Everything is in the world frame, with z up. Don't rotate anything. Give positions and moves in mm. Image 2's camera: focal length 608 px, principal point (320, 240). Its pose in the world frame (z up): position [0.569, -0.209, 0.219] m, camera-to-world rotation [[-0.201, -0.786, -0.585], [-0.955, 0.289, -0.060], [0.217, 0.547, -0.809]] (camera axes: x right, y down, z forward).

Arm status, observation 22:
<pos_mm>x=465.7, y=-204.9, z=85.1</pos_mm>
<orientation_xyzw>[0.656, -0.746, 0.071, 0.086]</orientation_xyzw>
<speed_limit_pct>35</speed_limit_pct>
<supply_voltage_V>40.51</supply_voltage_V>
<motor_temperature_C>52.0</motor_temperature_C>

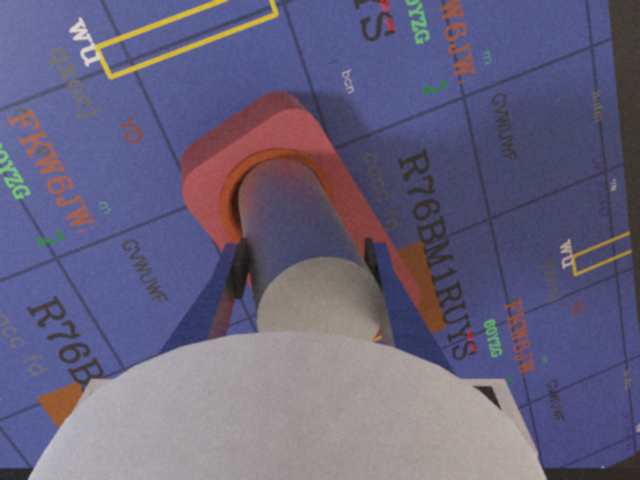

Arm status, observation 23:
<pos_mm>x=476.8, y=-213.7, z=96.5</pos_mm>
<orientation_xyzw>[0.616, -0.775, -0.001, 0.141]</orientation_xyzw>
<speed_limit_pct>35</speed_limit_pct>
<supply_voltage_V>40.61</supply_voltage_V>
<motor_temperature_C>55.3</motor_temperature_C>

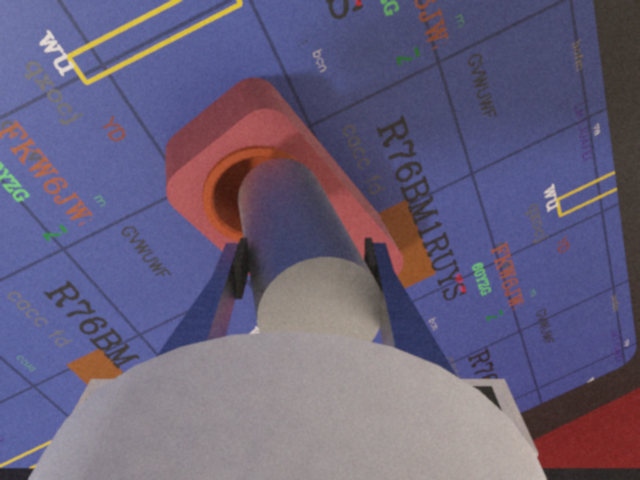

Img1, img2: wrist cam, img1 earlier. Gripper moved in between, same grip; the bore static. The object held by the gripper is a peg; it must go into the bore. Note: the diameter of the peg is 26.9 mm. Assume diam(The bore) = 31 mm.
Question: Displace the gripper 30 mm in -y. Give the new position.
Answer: x=476.8, y=-243.7, z=96.5
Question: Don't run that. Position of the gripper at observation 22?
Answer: x=465.7, y=-204.9, z=85.1
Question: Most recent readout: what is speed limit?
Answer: 35%
